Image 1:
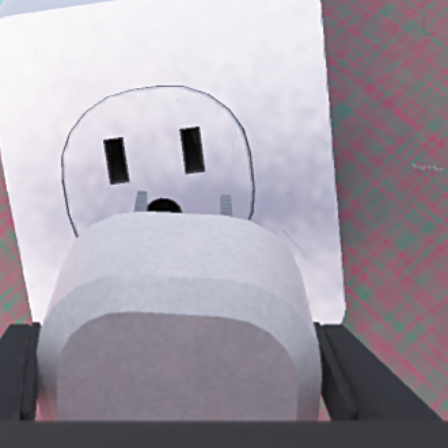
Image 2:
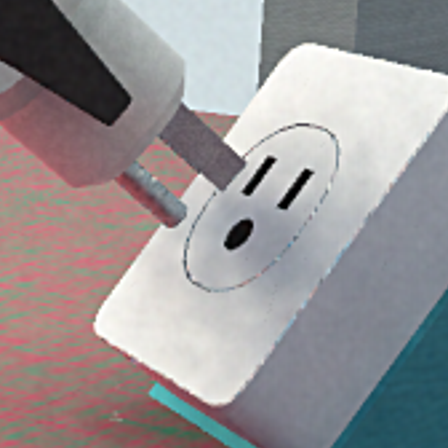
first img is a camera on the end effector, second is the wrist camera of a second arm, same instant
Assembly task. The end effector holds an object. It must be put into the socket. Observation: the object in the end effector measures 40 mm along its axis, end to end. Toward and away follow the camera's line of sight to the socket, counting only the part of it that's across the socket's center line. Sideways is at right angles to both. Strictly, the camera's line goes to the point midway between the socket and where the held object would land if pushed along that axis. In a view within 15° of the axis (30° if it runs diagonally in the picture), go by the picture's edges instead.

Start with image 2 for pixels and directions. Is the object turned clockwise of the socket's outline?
Yes.
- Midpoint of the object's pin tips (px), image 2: x=202, y=192
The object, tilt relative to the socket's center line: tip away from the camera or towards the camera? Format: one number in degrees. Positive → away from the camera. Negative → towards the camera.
-6
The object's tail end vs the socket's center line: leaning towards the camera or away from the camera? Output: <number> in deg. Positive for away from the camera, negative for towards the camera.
6
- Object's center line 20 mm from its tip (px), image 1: x=179, y=308
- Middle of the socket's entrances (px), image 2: x=259, y=206
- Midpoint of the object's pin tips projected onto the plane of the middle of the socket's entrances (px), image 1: x=176, y=208
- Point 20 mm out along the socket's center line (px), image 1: x=167, y=239
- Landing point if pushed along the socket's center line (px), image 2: x=249, y=232
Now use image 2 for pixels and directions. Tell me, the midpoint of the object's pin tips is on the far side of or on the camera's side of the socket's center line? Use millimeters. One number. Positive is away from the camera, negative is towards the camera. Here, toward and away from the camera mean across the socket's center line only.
-3.1
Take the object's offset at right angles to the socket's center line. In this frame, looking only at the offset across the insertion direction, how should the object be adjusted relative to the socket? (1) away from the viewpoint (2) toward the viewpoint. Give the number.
1
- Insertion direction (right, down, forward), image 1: [0.00, -0.27, 0.96]
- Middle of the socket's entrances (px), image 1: x=158, y=184
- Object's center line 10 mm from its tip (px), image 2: x=160, y=154
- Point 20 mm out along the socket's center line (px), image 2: x=180, y=137
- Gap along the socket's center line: 11.9 mm
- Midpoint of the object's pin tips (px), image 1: x=182, y=241
